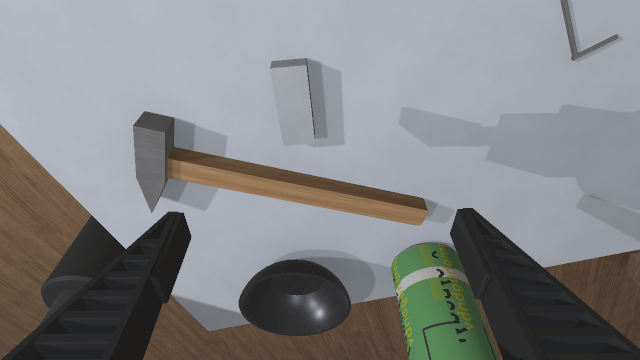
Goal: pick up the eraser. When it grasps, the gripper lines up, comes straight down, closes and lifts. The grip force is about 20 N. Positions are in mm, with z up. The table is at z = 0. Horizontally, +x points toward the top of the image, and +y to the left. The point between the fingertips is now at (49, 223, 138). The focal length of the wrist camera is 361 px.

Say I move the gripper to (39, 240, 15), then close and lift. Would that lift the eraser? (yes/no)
no

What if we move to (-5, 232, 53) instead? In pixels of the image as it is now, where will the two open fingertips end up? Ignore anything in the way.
(230, 188) and (378, 186)

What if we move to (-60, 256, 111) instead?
(187, 319) and (343, 317)

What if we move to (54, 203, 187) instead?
(209, 354) and (601, 349)

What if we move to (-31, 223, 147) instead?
(221, 357) and (420, 354)

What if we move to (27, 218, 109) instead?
(226, 213) and (432, 210)

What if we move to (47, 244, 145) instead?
(122, 244) and (396, 241)
